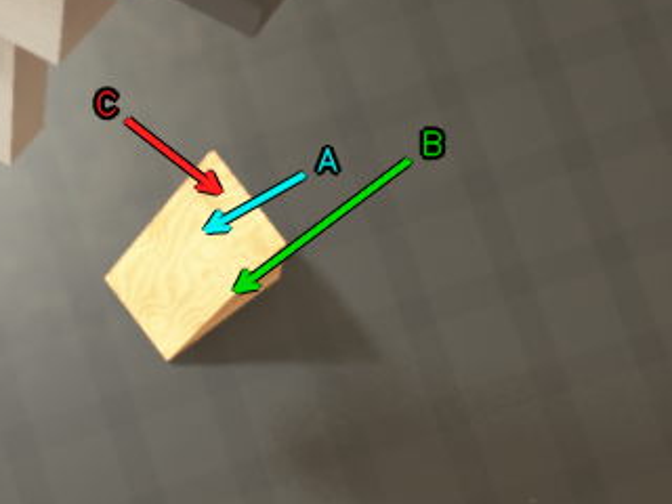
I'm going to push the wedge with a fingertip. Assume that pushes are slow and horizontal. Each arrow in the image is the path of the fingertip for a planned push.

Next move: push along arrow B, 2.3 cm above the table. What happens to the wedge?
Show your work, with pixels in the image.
The push goes from (407, 161) to (237, 289).
In the image, it goes mostly left.
The center of mass is at (207, 255). Projected to the push's height, it's at (206, 250).
The push's line passes below the center of mass.
Pushing left, below the center of mass, turns it clockwise.
Answer: It slides, and turns clockwise by about 40° (seen from above).
